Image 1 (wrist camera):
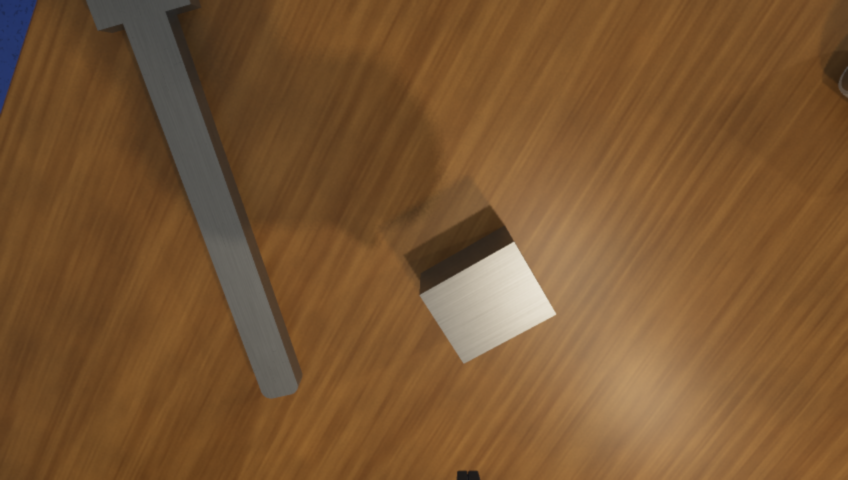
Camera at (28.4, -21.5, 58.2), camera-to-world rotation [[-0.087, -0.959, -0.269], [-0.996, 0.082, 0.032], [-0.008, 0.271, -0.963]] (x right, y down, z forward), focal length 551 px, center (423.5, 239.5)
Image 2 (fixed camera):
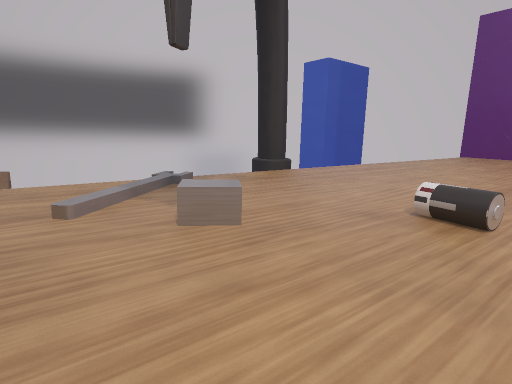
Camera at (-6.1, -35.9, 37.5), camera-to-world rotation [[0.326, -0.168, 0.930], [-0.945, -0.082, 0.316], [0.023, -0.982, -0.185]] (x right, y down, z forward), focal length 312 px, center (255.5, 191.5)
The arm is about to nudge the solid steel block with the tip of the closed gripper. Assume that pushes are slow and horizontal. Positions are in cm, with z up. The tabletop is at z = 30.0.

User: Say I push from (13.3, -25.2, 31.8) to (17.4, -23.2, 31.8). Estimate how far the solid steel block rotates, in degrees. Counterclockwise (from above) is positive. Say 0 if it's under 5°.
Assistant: -17
